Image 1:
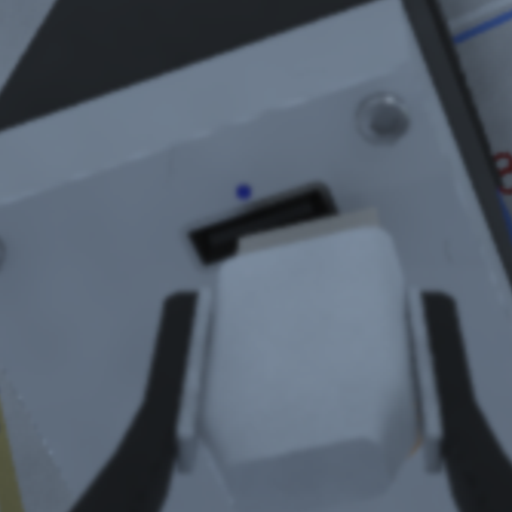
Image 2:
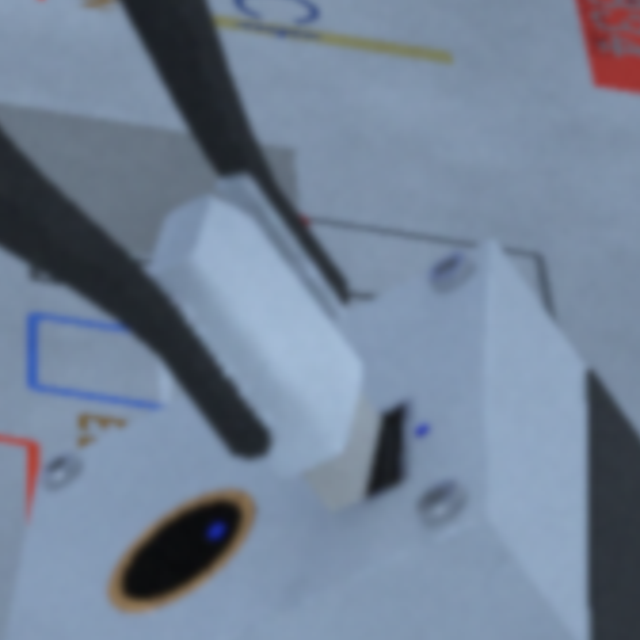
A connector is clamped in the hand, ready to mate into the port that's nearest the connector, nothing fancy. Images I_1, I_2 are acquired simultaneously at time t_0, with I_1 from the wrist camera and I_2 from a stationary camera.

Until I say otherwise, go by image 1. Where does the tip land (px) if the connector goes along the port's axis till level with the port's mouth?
(312, 223)

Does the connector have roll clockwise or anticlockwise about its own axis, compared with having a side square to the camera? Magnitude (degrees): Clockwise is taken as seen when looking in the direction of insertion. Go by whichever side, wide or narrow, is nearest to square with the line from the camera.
16.5° anticlockwise

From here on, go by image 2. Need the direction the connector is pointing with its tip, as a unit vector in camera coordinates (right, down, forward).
[0.60, 0.74, 0.30]

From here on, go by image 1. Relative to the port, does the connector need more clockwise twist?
No.

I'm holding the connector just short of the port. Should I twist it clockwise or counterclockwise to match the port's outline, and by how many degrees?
Counterclockwise, 5.4 degrees.

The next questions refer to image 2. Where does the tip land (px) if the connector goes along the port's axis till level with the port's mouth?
(370, 484)

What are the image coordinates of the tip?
(357, 465)

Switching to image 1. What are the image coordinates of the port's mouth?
(260, 227)

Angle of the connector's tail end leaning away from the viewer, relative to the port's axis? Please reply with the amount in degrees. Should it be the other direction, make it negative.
1.1

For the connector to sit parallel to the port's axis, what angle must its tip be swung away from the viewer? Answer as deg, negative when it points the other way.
1.1

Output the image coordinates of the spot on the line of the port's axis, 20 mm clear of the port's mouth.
(251, 329)

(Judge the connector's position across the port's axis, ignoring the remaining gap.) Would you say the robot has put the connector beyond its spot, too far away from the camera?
No

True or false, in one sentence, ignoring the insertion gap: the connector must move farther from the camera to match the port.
True, it must move farther from the camera.

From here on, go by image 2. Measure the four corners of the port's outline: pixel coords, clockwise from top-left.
(368, 421), (406, 402), (401, 481), (362, 500)

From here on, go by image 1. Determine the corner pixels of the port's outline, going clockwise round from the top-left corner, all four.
(186, 231), (319, 187), (335, 223), (203, 267)

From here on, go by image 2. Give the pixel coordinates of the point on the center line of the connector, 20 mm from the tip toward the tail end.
(265, 346)

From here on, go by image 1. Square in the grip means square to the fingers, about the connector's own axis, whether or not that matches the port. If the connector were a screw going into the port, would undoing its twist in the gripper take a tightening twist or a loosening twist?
It would take a tightening twist of 15.5 degrees.

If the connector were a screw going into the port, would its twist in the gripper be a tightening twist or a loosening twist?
It would be a loosening twist of 15.5 degrees.

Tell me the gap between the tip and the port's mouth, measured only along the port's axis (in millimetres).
3.1

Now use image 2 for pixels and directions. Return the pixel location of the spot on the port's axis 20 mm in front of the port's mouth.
(296, 331)

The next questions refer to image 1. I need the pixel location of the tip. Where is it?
(312, 237)

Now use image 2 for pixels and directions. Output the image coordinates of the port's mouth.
(384, 450)

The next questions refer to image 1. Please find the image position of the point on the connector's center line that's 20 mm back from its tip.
(309, 346)

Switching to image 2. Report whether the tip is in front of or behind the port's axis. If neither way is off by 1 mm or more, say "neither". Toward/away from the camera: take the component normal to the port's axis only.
In front

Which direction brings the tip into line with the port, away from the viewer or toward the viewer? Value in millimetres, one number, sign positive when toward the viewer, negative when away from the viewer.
-5.2
